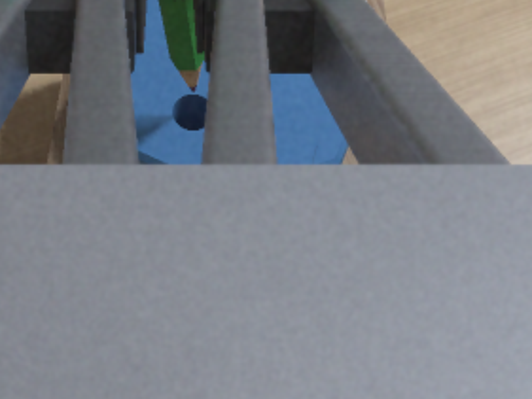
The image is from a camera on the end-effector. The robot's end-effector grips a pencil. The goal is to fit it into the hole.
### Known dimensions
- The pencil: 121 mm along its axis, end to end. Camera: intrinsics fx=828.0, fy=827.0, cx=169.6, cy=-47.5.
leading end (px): (193, 90)
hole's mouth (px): (193, 112)
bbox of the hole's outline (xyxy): [172, 94, 213, 130]
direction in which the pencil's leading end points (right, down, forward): [0.11, 0.66, 0.75]
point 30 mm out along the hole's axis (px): (195, 45)
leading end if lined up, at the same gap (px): (193, 94)
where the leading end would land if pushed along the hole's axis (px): (192, 108)
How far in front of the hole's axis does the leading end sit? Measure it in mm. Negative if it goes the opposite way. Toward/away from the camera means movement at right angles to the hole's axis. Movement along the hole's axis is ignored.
-1.0
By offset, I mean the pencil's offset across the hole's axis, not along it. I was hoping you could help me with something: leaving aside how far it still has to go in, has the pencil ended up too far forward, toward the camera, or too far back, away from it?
back
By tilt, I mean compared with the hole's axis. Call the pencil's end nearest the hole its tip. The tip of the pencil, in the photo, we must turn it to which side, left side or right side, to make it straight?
left
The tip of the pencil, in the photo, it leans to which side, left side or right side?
right
